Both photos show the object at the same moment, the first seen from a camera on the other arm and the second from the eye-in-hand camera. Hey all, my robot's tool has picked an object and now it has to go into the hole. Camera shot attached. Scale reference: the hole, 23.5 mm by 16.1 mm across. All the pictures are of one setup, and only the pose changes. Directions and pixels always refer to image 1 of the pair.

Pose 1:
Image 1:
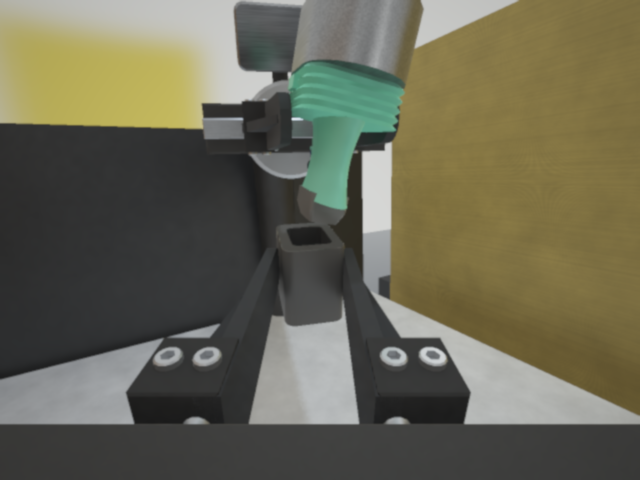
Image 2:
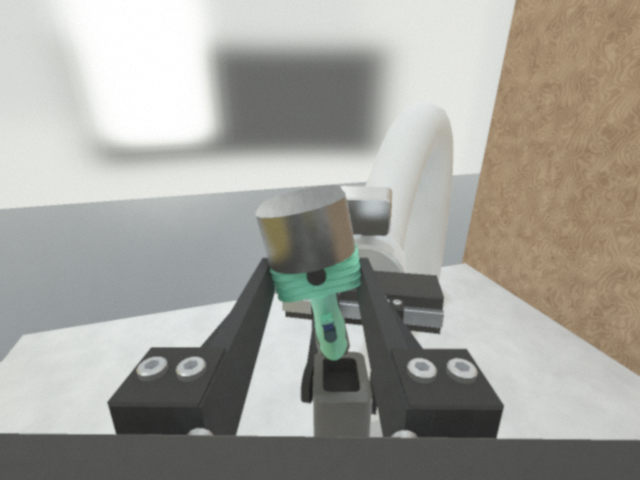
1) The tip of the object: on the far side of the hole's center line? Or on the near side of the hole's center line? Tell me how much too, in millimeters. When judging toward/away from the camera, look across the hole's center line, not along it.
Near side, 7 mm

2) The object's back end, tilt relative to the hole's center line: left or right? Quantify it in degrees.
Right, 11°

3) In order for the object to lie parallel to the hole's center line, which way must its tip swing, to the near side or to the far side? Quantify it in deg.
Far side, 5°

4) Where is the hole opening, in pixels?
(307, 235)

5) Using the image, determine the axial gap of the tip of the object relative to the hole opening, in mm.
10 mm

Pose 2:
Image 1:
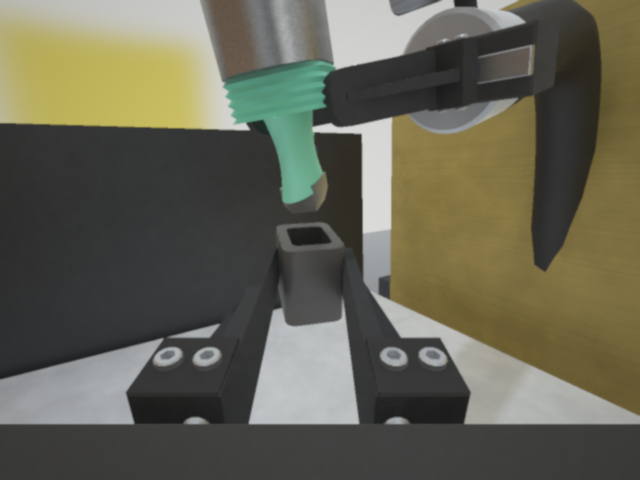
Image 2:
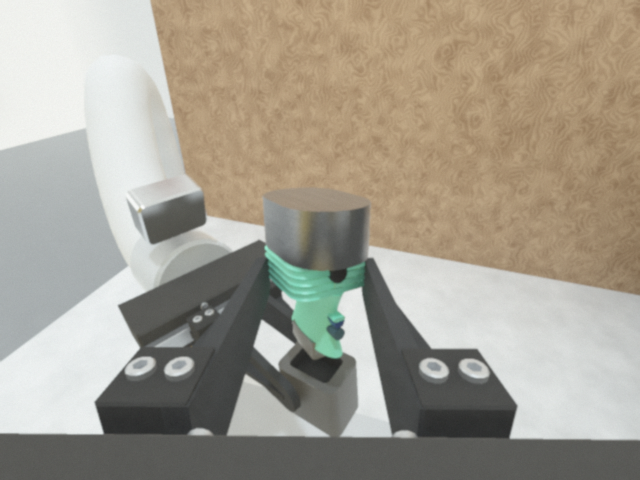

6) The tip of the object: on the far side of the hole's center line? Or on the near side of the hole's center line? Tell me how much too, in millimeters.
Far side, 2 mm

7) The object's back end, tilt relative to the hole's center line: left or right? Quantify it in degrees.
Left, 10°

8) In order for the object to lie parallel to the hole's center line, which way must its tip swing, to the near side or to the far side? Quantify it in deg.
Near side, 3°

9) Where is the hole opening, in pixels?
(307, 235)

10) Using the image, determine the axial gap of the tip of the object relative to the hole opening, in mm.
13 mm

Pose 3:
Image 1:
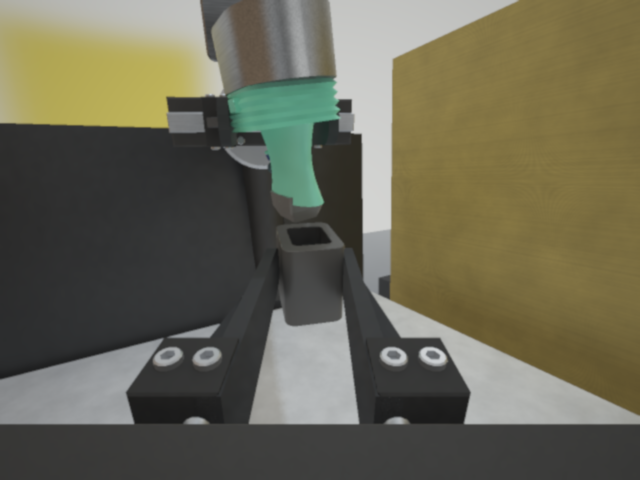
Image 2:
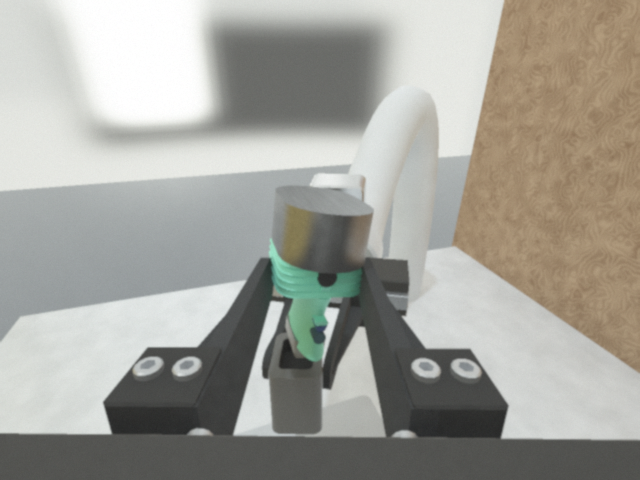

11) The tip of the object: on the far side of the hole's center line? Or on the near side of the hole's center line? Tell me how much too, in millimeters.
Far side, 4 mm

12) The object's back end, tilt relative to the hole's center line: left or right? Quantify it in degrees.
Left, 7°

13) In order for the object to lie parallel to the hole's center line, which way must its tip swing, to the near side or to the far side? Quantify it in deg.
Near side, 1°

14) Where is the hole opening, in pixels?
(307, 235)

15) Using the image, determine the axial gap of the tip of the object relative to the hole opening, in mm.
8 mm

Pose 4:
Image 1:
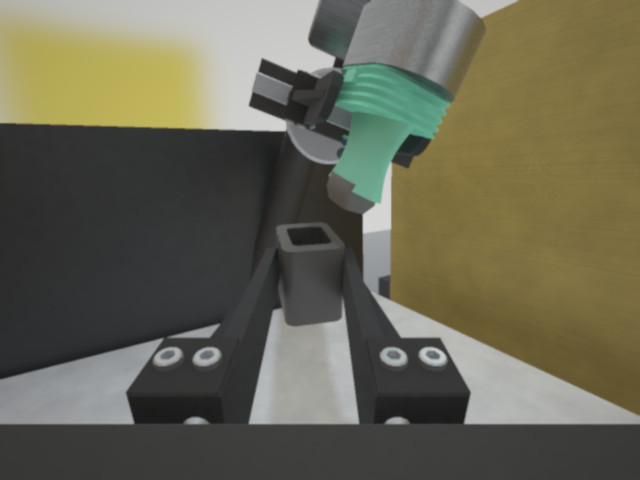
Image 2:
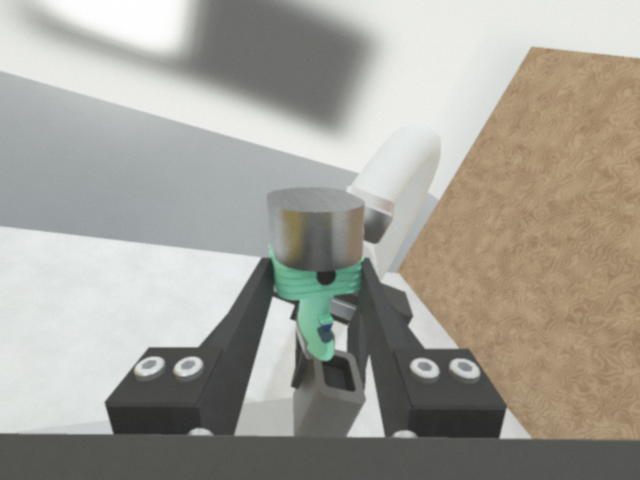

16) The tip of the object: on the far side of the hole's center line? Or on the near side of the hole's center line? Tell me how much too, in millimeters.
Far side, 5 mm

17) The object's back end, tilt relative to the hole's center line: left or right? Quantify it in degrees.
Right, 20°

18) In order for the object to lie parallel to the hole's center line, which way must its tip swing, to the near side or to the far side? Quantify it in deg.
Far side, 2°

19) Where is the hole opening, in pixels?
(307, 235)

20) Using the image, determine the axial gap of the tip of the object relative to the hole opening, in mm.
12 mm

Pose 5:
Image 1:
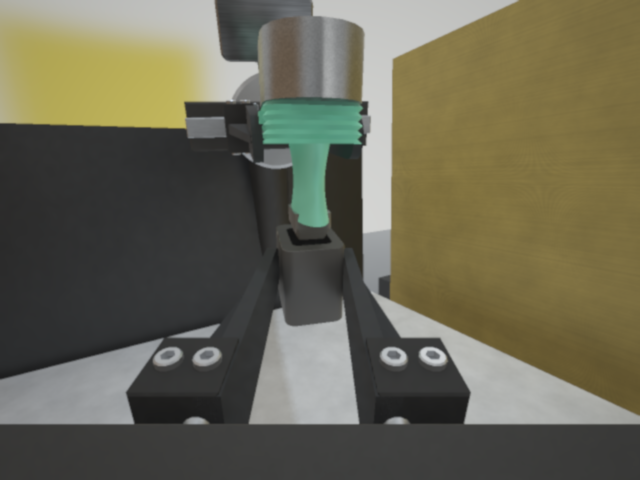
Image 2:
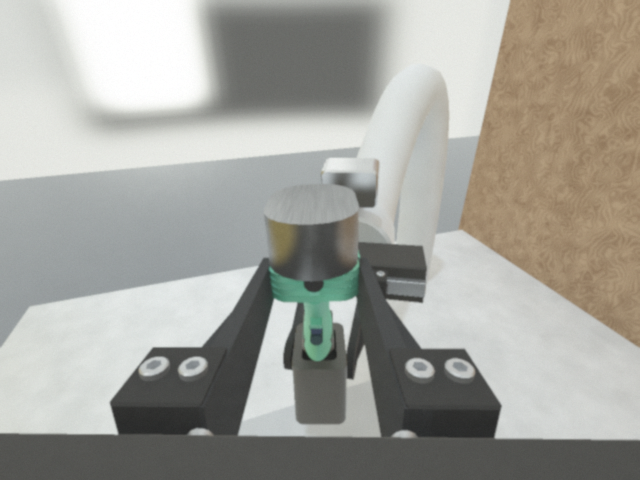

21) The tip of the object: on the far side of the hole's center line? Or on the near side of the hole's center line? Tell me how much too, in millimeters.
0 mm

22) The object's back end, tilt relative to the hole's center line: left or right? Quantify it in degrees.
0°

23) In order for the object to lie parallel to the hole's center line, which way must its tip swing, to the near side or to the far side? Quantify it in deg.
Far side, 3°

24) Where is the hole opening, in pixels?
(307, 235)

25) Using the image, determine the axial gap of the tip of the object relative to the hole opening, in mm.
1 mm
